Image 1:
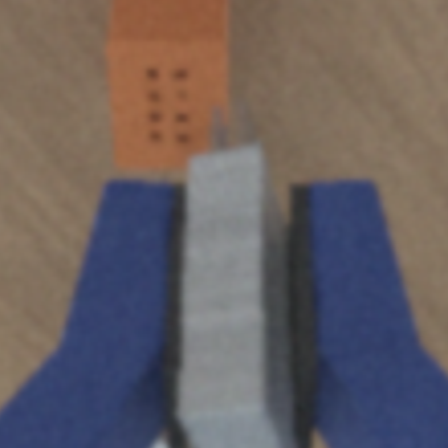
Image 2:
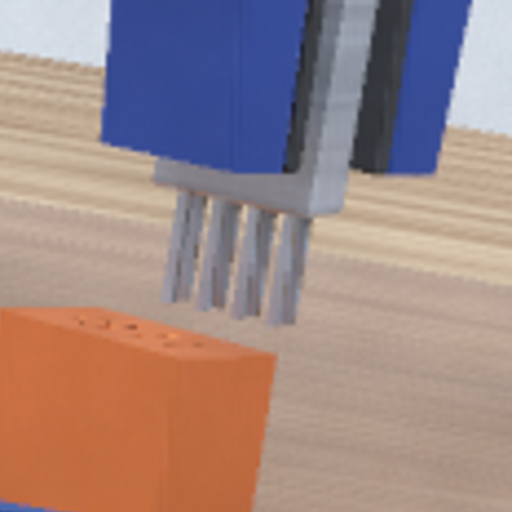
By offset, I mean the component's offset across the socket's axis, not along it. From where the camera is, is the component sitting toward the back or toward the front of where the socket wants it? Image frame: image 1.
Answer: back
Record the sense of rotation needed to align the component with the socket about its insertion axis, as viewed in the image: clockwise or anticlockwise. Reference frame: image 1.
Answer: clockwise
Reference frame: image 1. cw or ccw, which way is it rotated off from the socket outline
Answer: ccw
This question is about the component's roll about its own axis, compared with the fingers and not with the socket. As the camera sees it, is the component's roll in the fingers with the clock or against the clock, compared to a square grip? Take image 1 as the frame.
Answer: against the clock
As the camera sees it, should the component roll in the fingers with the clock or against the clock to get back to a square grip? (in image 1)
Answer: with the clock
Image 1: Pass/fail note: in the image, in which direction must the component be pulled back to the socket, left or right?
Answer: Left
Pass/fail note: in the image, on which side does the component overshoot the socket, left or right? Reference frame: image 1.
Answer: Right
